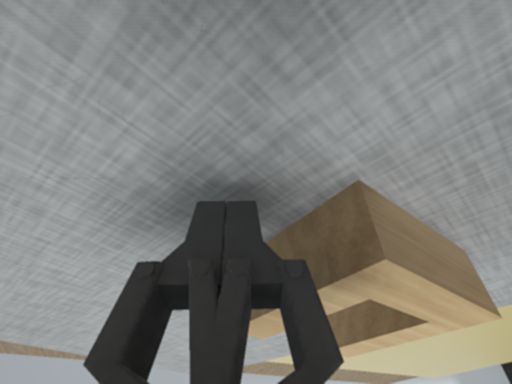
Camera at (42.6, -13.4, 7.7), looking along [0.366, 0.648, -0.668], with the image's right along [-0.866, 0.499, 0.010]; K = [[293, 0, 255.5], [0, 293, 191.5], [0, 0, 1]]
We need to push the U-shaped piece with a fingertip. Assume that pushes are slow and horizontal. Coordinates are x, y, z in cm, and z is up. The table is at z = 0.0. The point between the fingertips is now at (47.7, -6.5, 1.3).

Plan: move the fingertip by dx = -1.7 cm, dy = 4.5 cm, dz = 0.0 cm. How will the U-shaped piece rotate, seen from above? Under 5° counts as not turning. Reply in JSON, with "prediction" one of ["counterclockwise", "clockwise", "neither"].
{"prediction": "neither"}

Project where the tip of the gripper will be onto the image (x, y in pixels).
(317, 258)

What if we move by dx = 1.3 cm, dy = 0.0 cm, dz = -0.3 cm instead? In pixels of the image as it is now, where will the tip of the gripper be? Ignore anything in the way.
(200, 221)

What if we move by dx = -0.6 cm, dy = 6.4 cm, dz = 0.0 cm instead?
(310, 280)
